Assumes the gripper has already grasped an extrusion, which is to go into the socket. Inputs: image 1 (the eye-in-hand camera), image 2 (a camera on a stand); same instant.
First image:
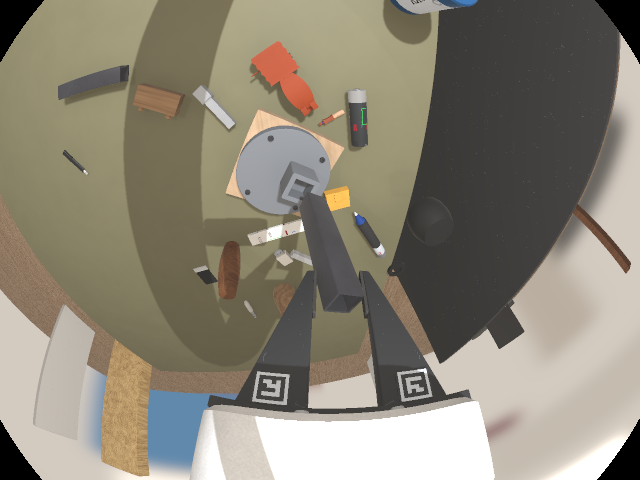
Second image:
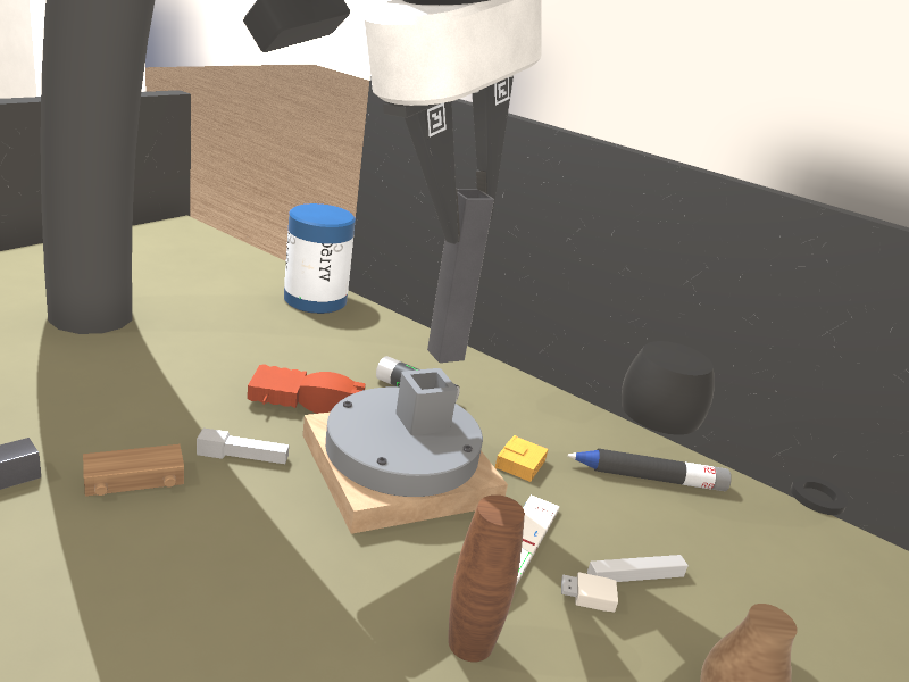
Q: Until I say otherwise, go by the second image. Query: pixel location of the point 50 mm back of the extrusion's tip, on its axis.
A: [457, 287]

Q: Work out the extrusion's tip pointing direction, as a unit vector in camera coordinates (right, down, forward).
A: [-0.15, 0.88, 0.44]

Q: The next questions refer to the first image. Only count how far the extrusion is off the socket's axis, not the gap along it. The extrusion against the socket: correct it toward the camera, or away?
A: toward the camera

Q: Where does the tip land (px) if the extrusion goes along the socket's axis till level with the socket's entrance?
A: [308, 193]

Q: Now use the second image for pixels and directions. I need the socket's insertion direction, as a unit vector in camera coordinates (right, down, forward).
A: [-0.15, 0.88, 0.44]

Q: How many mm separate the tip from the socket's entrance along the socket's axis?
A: 19.5 mm

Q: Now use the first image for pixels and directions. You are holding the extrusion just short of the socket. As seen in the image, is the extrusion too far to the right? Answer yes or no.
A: Yes

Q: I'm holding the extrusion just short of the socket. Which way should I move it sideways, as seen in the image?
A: Left.

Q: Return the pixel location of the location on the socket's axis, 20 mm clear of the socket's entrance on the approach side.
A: [303, 200]

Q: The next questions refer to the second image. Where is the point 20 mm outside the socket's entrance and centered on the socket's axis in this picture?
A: [433, 355]

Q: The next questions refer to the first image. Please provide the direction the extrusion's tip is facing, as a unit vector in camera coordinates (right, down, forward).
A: [-0.20, -0.66, 0.73]

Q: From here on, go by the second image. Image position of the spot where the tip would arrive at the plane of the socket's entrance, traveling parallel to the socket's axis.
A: [441, 379]

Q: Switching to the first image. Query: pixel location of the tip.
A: [312, 203]

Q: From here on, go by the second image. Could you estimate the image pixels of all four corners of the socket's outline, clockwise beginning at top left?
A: [410, 374], [436, 372], [449, 386], [421, 389]

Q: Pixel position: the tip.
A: [445, 354]

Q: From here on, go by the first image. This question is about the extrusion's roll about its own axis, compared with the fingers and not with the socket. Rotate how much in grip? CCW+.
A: +27.2°

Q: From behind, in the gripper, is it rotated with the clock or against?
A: with

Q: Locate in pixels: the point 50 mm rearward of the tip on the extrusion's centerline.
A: [322, 236]

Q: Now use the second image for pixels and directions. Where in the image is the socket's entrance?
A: [429, 380]

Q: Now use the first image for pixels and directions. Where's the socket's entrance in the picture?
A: [300, 190]
